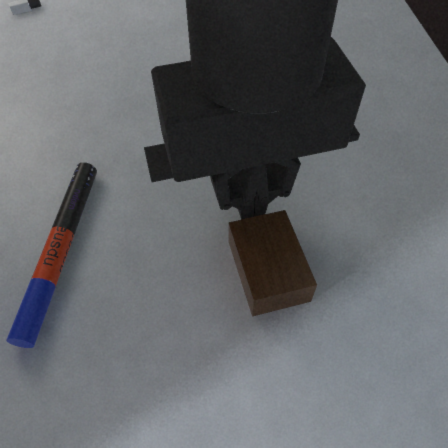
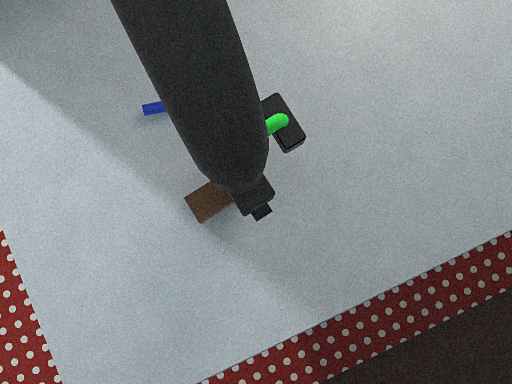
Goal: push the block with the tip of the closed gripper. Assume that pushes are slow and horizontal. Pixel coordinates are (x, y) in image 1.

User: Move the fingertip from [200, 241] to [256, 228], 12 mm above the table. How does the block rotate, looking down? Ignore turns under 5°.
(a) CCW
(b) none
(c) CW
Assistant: c

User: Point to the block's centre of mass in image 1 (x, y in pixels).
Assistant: [269, 261]
